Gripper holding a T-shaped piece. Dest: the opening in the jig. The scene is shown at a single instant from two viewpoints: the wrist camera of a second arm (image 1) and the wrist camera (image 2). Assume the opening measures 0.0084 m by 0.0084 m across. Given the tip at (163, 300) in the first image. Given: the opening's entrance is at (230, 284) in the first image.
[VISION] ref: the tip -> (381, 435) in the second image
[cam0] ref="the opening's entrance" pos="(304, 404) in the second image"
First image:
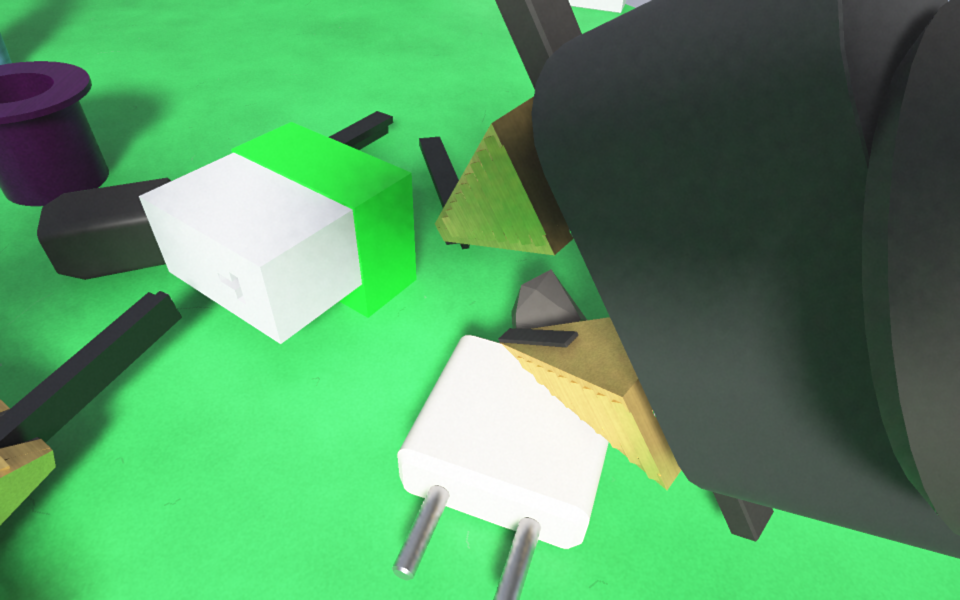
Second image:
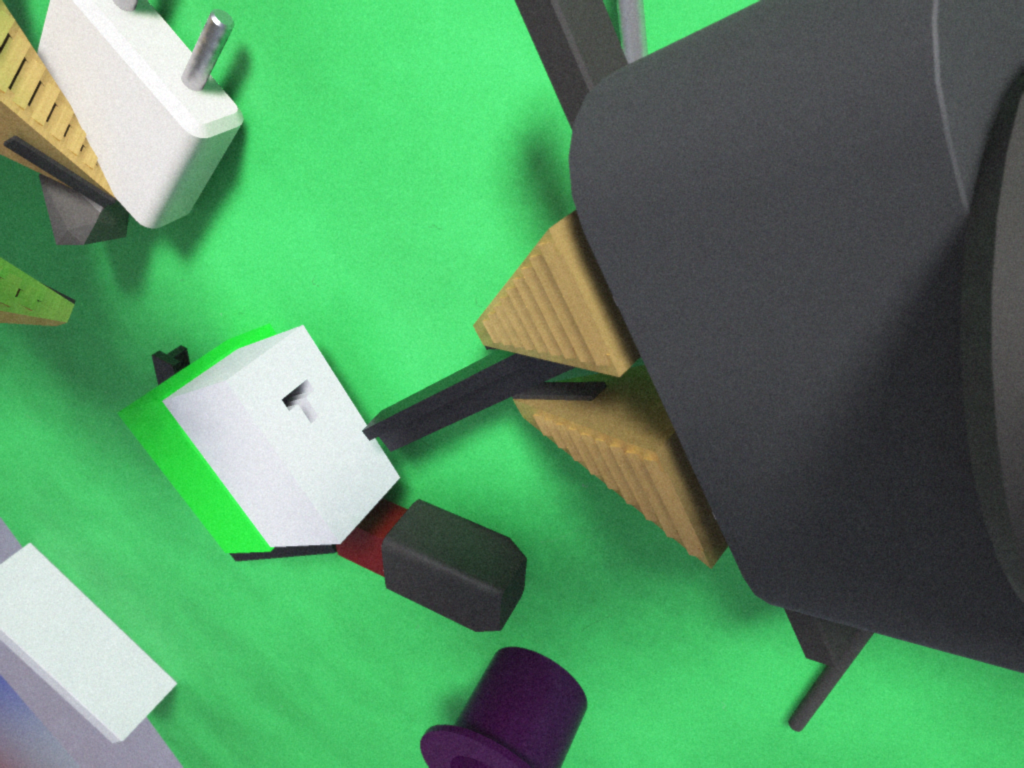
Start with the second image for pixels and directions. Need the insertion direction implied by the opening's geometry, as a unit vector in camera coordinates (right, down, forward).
[-0.77, 0.16, 0.62]

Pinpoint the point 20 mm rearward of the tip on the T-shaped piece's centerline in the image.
(442, 405)

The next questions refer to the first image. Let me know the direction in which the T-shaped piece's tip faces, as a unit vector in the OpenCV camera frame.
[0.44, -0.67, 0.60]

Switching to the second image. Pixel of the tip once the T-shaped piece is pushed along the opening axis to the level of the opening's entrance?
(353, 440)

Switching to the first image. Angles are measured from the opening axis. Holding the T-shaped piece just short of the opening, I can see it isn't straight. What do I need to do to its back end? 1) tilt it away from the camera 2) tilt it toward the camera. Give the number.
1

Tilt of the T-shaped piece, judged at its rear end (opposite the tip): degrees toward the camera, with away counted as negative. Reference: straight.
3°

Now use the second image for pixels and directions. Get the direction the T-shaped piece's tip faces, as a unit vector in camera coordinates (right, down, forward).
[-0.73, 0.35, 0.59]

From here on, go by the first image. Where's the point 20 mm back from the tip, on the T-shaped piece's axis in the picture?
(94, 360)

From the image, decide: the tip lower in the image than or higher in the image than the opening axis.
higher

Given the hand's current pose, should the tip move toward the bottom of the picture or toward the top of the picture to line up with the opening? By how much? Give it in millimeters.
5 mm down

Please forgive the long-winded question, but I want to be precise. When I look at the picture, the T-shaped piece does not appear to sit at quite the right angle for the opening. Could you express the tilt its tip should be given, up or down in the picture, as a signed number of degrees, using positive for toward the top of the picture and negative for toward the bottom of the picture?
-10°

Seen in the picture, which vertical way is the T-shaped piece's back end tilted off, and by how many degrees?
Down, 10°

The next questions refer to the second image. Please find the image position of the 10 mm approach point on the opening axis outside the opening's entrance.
(332, 397)

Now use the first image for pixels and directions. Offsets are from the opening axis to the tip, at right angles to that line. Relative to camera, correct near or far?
Near

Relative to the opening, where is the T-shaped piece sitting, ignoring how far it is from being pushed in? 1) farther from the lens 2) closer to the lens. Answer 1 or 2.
1

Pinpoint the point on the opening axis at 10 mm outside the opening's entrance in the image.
(193, 307)

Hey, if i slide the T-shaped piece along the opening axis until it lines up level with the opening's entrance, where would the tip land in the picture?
(199, 278)
